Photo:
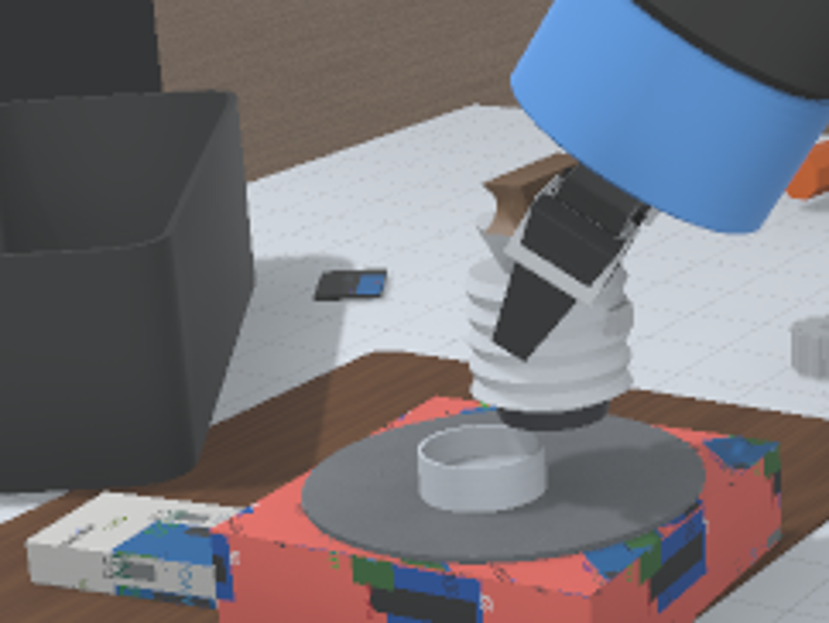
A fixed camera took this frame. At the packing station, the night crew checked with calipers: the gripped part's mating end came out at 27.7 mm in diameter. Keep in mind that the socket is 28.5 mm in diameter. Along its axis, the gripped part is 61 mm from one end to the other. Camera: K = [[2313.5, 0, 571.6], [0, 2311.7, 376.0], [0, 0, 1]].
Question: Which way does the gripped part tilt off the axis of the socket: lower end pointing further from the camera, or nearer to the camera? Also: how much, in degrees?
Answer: Nearer, 1.4 degrees
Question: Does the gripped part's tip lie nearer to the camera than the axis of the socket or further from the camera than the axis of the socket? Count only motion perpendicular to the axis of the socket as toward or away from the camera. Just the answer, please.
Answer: Further
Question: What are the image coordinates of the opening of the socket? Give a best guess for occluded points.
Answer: [480, 446]
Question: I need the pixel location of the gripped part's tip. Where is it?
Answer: [553, 414]
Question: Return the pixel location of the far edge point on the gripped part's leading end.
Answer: [552, 398]
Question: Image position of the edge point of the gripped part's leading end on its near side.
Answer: [555, 431]
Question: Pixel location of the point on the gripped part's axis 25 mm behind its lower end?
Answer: [547, 316]
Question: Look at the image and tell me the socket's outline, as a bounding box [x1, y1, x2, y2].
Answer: [422, 426, 538, 467]
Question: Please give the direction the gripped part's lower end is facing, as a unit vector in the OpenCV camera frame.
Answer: [0.06, 0.95, 0.30]
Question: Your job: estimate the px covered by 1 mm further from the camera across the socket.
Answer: 1.4
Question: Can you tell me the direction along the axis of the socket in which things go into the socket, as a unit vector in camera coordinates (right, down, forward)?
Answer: [0.05, 0.95, 0.32]
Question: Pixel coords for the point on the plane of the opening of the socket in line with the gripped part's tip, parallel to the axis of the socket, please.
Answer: [554, 431]
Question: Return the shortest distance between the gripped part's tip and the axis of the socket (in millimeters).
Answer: 19.8 mm
